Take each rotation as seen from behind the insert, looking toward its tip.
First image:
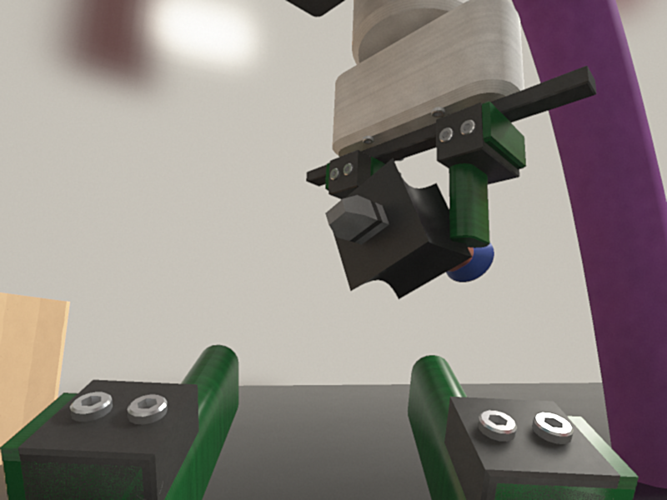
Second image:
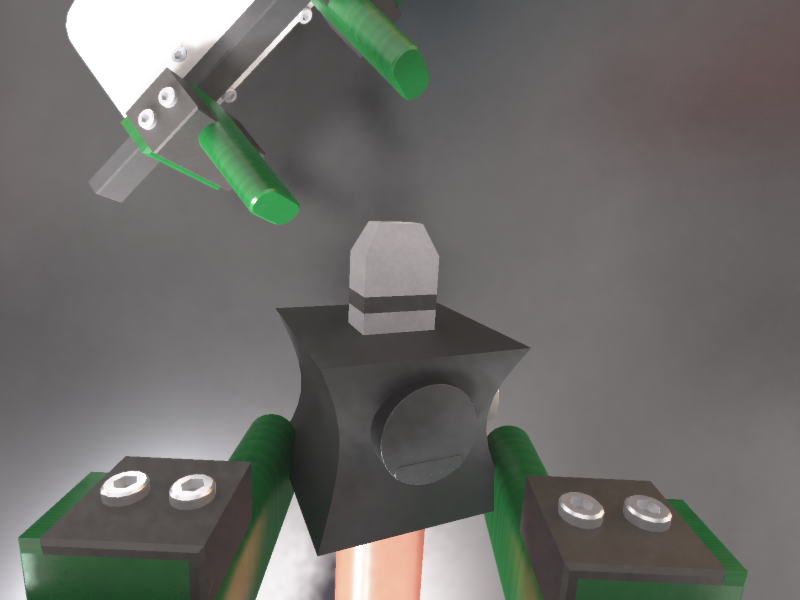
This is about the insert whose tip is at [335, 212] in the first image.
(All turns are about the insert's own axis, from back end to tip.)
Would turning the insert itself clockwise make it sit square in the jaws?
No
